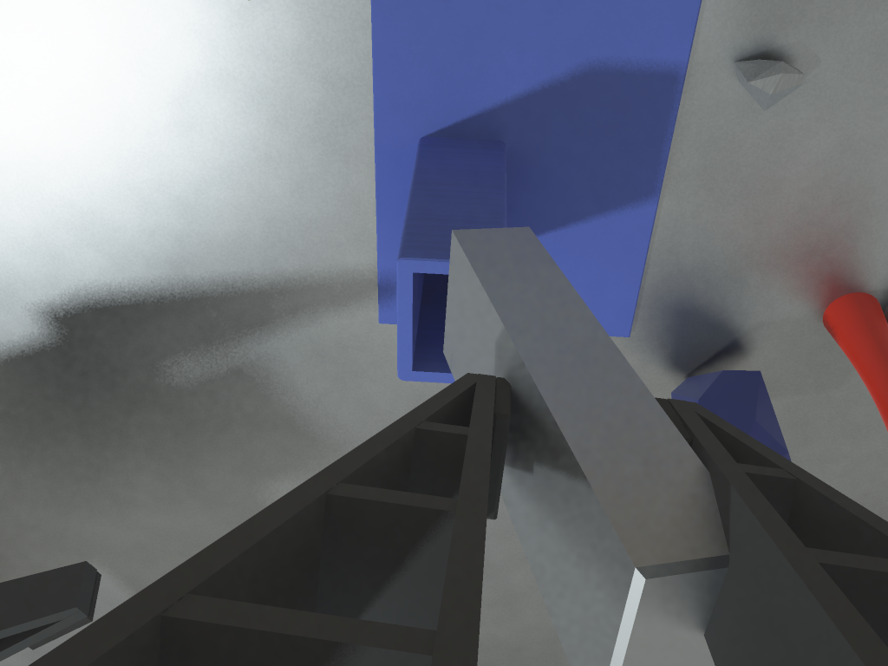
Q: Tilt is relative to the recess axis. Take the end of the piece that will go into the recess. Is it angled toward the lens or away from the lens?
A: Away from the lens
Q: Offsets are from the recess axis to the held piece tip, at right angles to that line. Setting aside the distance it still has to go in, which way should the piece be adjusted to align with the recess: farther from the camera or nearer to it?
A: Farther
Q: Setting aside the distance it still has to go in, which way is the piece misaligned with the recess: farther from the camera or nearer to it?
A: Nearer
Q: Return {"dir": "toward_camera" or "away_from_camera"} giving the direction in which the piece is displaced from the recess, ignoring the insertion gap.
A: {"dir": "toward_camera"}
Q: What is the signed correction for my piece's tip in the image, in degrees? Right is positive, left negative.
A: 16°
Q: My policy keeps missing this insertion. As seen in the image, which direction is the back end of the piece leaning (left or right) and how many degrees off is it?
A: Right, 16 degrees
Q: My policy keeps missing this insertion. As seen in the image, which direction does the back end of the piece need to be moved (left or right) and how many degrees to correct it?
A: Left, 16 degrees
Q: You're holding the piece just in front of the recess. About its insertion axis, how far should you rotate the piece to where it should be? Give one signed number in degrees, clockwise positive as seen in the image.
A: -2°
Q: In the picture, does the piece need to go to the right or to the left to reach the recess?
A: It needs to go to the left.
